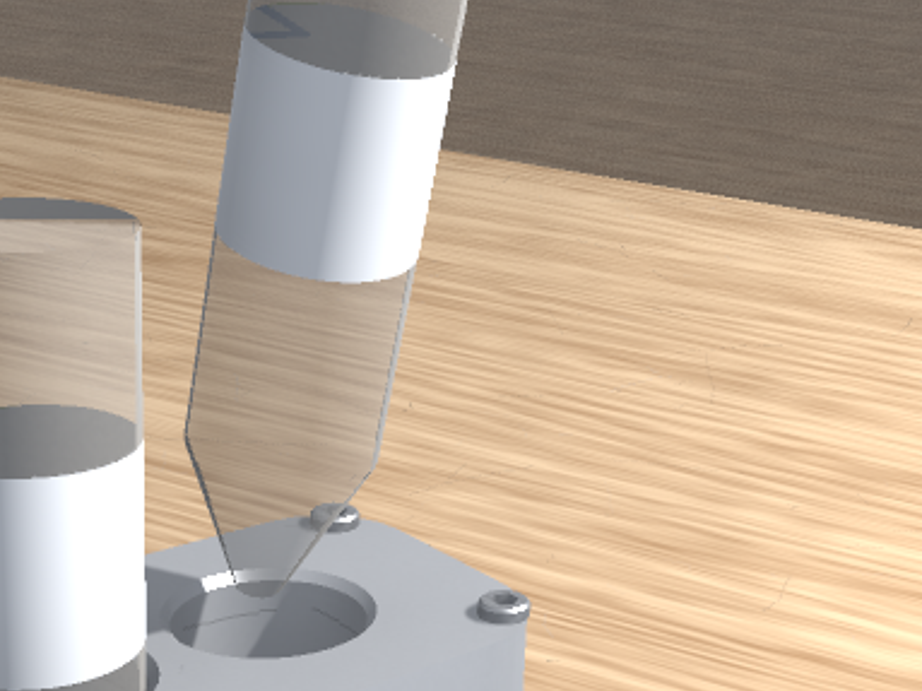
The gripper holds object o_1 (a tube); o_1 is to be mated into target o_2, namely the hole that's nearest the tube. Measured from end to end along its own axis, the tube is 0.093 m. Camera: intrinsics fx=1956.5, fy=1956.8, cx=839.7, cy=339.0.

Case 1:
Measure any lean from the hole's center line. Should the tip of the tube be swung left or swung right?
It should be swung right.

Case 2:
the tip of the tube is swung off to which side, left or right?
left

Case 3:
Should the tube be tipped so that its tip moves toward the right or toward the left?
Its tip should move toward the right.

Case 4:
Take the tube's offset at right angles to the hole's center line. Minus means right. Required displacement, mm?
-1.3 mm

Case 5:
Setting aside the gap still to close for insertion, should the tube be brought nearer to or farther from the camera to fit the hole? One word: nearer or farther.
nearer

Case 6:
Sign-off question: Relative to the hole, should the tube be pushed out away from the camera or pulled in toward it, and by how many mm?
In toward the camera, 3.0 mm

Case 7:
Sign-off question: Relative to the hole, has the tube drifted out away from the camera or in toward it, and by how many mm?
Out away from the camera, 3.0 mm

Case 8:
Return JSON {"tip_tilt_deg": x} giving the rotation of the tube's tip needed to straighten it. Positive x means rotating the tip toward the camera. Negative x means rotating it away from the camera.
{"tip_tilt_deg": 10}

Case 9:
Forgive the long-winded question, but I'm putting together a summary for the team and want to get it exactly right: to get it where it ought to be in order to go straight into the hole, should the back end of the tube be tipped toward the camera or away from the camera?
Away
